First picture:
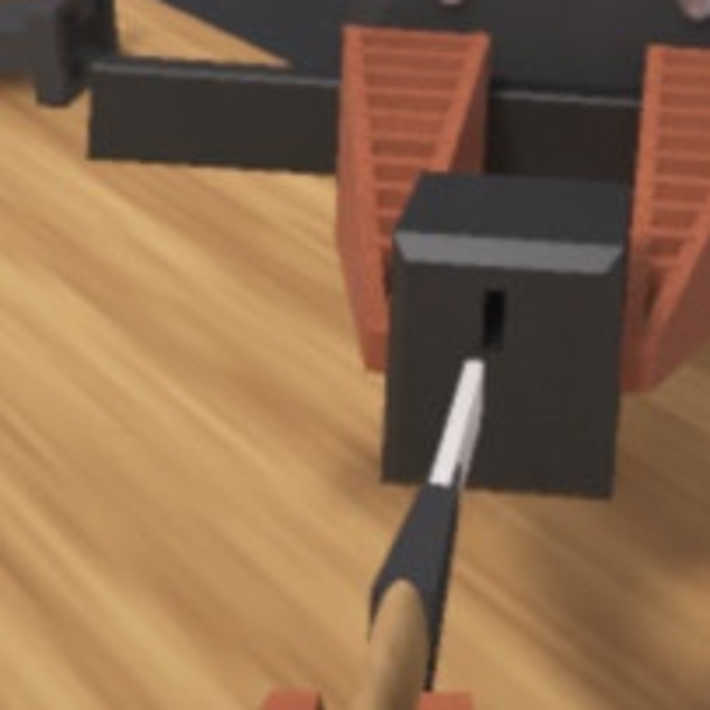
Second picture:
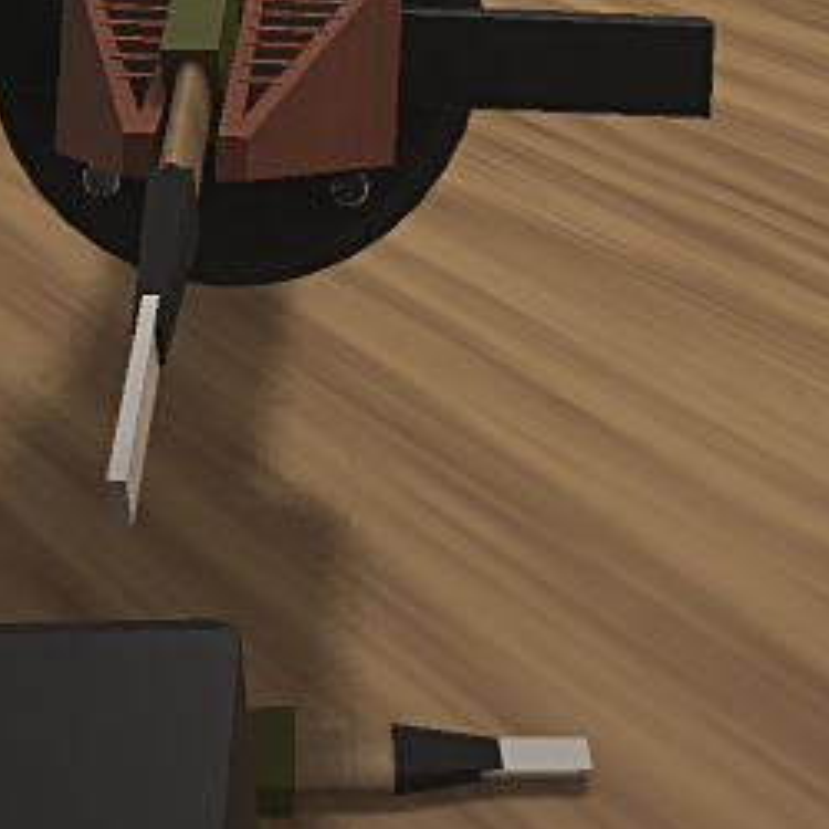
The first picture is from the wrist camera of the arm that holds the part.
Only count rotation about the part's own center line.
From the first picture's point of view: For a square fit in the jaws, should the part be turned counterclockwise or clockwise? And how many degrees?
4 degrees counterclockwise

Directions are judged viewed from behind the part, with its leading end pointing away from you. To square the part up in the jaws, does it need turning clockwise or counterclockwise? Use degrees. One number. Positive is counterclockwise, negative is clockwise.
4
